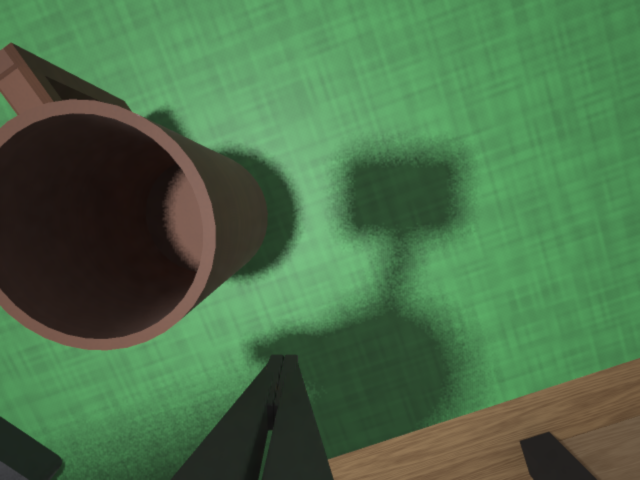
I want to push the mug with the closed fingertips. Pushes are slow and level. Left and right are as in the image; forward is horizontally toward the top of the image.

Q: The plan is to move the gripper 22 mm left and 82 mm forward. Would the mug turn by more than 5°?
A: Yes.

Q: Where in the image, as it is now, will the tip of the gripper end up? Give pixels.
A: (234, 200)

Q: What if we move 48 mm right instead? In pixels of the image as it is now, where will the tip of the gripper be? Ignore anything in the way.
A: (378, 364)
